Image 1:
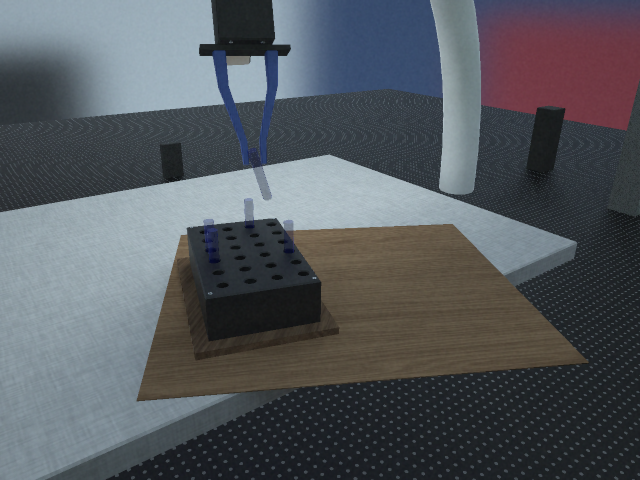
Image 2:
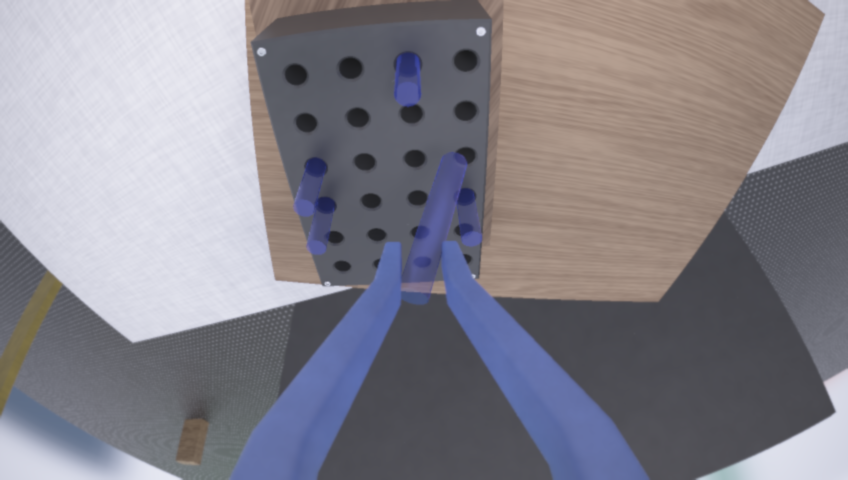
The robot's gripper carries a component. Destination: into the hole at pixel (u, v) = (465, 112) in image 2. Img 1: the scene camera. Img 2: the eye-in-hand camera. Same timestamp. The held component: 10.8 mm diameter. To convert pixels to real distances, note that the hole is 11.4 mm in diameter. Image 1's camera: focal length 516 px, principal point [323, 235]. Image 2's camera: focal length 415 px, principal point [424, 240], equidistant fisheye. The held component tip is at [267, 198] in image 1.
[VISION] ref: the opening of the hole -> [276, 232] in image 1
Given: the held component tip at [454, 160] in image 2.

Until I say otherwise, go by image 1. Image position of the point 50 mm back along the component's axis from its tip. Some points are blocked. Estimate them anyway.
[255, 161]
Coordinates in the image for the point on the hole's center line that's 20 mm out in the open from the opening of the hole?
[276, 216]
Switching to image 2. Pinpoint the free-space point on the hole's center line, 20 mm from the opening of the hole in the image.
[470, 131]
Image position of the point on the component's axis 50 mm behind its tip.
[423, 260]
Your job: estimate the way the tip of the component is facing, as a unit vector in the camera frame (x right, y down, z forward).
[0.26, -0.80, 0.55]
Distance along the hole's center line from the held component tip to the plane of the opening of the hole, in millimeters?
44.7 mm
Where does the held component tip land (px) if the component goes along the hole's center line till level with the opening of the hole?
[446, 112]
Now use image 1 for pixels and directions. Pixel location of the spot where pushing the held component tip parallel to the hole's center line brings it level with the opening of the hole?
[268, 233]
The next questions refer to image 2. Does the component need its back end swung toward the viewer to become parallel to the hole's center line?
Yes
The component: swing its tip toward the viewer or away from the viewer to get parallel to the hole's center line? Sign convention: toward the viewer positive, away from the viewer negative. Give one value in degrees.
-7.4
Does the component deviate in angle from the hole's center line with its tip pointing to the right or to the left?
Right
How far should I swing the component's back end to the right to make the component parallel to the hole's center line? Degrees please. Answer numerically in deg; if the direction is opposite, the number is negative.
18.7
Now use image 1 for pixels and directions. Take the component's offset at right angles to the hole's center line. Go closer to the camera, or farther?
Farther.
